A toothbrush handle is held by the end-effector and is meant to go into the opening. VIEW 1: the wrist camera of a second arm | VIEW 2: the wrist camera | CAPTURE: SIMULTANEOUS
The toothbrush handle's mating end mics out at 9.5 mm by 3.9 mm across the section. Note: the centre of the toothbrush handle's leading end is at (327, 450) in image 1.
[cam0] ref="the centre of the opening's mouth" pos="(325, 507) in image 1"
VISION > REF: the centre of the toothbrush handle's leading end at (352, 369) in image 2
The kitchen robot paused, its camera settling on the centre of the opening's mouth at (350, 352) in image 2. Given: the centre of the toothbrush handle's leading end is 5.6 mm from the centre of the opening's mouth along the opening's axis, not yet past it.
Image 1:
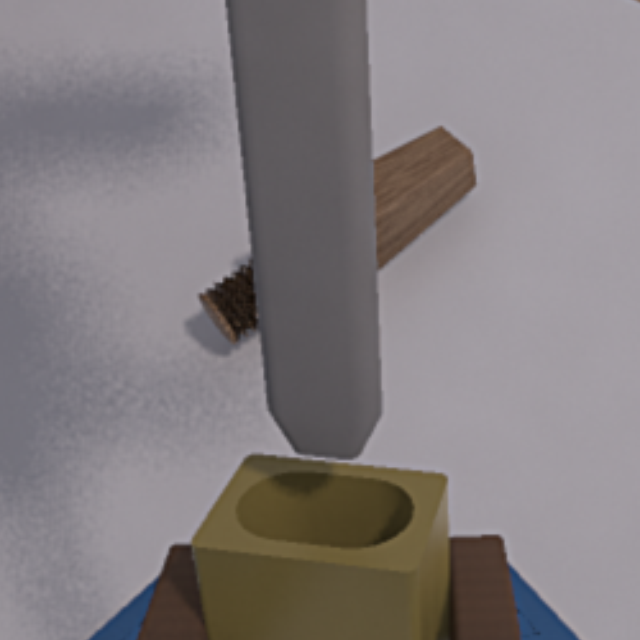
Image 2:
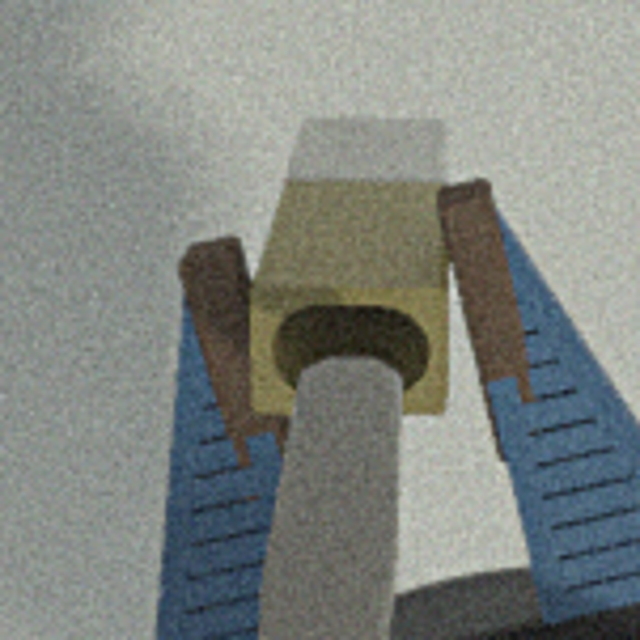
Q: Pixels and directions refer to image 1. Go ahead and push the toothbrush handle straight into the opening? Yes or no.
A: Yes. It's lined up and straight, so guide it straight in.
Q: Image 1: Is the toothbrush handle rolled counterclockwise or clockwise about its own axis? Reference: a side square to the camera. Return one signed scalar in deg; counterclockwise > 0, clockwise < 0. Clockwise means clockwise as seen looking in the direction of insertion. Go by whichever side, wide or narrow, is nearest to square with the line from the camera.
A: -20
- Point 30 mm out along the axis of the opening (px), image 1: (295, 168)
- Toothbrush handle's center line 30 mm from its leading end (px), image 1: (301, 87)
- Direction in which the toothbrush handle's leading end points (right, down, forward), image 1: [-0.02, 0.88, 0.48]
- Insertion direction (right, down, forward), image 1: [-0.01, 0.88, 0.48]
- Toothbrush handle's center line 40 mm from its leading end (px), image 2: (329, 581)
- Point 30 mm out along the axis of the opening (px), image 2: (331, 492)
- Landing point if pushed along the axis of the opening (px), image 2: (355, 346)
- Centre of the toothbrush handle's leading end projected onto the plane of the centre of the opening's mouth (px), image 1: (332, 504)
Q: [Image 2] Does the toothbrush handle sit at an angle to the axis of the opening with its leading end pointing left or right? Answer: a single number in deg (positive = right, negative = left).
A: 0
